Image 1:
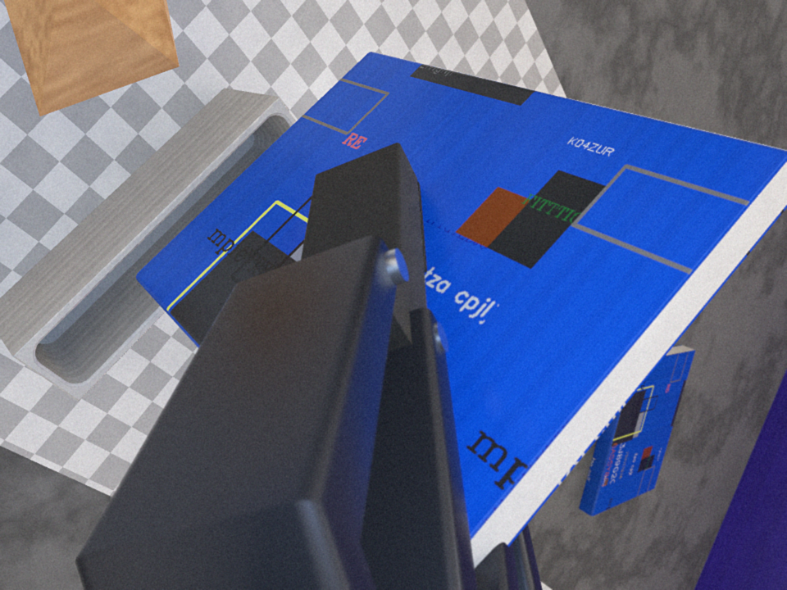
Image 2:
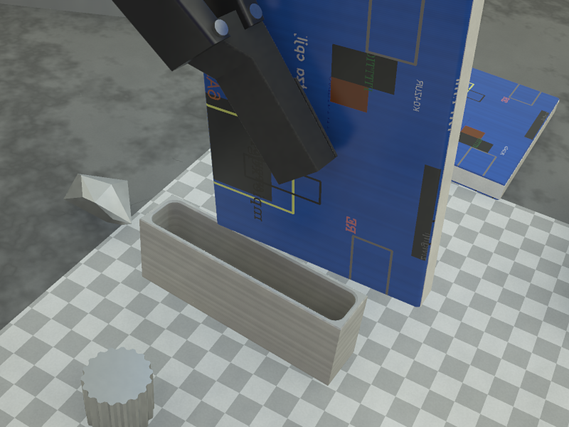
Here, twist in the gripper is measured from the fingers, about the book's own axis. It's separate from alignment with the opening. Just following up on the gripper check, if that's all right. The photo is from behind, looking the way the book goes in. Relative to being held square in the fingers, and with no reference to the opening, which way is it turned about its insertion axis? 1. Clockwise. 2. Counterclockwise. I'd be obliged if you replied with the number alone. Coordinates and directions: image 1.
2
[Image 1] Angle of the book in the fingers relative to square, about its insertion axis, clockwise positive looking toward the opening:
-5°
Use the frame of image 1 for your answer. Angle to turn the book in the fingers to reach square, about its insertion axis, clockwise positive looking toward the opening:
+5°
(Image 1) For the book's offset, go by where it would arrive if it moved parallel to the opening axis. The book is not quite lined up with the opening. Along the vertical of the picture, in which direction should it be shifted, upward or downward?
Downward
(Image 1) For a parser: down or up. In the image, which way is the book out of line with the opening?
up
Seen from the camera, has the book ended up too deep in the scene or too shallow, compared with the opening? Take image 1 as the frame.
Too deep
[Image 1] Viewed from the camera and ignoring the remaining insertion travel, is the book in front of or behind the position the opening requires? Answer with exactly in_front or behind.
behind
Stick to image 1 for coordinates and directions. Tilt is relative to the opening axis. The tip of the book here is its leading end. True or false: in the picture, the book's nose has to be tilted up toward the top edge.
False
